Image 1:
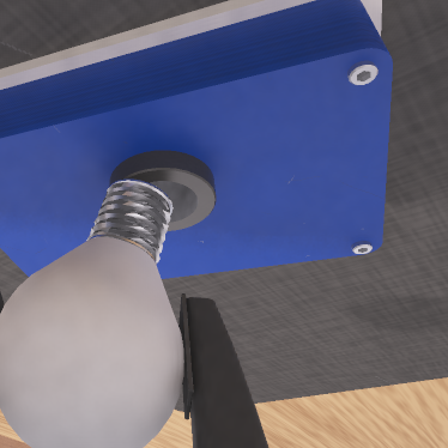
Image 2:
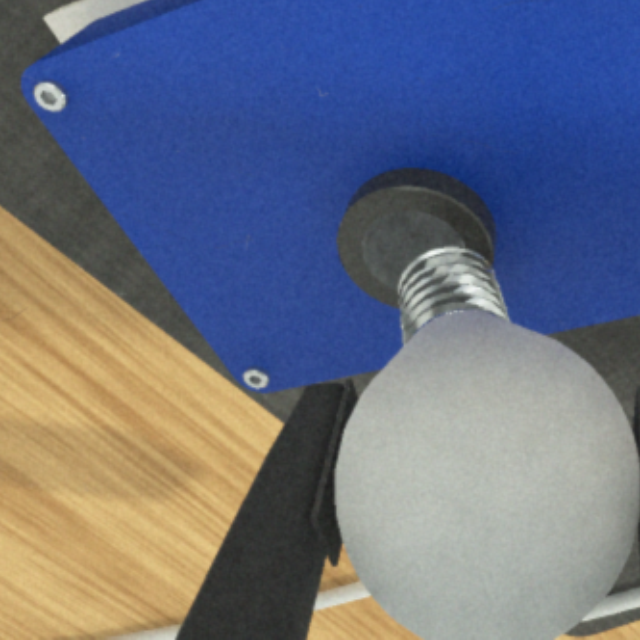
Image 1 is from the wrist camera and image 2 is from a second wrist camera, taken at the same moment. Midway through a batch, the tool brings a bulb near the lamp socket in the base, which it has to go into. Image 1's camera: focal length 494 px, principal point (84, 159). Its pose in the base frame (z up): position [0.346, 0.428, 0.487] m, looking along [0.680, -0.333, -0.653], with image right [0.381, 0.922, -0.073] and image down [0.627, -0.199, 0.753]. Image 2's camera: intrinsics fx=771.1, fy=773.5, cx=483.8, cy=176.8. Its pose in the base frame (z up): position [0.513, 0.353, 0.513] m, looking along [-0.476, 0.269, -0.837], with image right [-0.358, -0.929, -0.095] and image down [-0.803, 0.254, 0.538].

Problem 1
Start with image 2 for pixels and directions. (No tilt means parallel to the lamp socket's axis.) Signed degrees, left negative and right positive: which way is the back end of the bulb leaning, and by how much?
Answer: +15°
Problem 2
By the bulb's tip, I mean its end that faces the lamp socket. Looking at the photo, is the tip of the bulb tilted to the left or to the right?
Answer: To the left.
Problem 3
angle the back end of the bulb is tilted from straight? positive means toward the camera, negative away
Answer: +6°
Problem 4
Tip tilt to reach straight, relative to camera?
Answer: 6° toward the camera.
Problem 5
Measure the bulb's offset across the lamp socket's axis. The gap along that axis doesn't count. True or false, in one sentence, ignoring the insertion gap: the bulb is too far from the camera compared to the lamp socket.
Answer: True, it is too far from the camera.
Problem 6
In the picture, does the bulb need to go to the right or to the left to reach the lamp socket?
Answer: It needs to go to the left.
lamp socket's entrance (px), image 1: (161, 203)
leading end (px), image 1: (140, 199)
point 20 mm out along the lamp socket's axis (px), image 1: (164, 274)
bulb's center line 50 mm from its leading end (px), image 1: (67, 411)
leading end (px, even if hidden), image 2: (446, 284)
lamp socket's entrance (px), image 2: (414, 254)
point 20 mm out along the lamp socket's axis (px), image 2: (391, 339)
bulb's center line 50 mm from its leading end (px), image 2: (505, 557)
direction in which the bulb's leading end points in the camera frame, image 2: [-0.18, -0.50, 0.85]
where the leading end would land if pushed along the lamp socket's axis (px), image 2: (448, 275)
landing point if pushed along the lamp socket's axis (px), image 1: (140, 192)
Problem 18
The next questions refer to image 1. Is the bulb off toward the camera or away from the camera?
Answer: toward the camera
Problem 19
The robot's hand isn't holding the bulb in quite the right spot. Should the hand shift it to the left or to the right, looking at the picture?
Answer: It should shift it to the right.
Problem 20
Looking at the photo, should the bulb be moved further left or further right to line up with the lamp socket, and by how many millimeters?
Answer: Further right, 5.3 mm
